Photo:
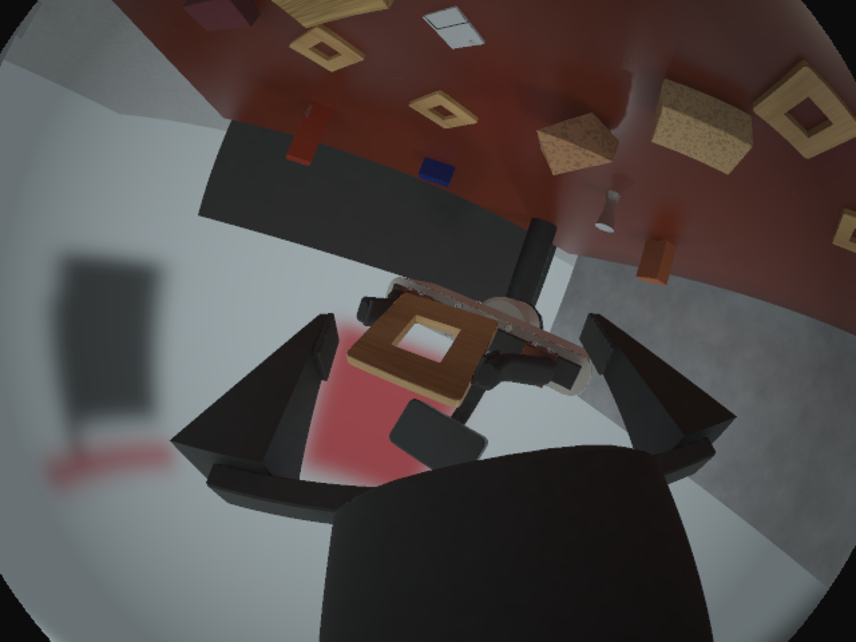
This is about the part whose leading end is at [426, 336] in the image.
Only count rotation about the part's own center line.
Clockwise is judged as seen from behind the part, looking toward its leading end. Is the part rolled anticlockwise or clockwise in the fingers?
Clockwise
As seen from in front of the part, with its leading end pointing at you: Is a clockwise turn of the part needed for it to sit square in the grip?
Yes
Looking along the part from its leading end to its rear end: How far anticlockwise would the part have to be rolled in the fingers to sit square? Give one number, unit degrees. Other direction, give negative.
-9
